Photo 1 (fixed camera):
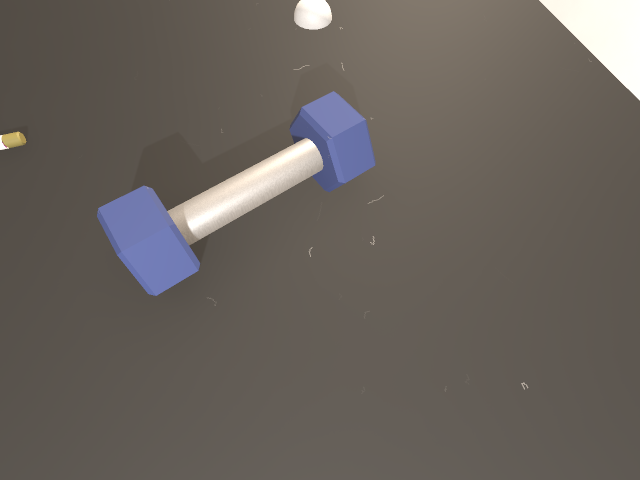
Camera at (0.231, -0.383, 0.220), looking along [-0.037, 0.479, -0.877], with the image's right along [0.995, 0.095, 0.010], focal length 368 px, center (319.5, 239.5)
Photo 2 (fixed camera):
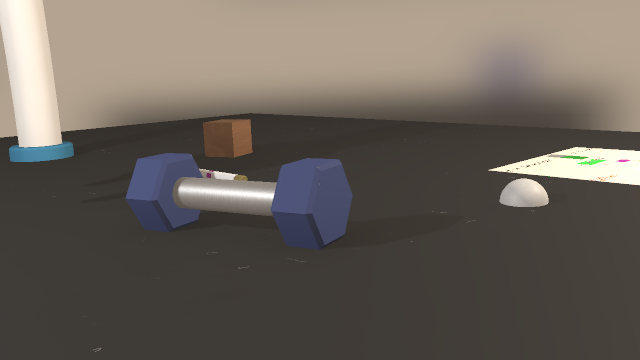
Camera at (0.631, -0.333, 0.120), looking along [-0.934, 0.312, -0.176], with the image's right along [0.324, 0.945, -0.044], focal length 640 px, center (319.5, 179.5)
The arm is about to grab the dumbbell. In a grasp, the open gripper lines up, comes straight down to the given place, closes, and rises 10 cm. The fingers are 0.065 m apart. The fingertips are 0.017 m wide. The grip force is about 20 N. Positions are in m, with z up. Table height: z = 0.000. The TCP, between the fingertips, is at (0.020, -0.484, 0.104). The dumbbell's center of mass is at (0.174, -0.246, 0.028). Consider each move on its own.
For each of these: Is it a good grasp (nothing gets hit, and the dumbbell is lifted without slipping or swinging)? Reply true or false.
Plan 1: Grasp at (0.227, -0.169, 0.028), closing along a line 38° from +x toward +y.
false
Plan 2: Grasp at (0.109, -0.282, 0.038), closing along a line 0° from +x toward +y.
false
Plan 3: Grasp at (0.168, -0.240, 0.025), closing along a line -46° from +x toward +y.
true
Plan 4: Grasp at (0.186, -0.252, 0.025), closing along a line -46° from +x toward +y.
true
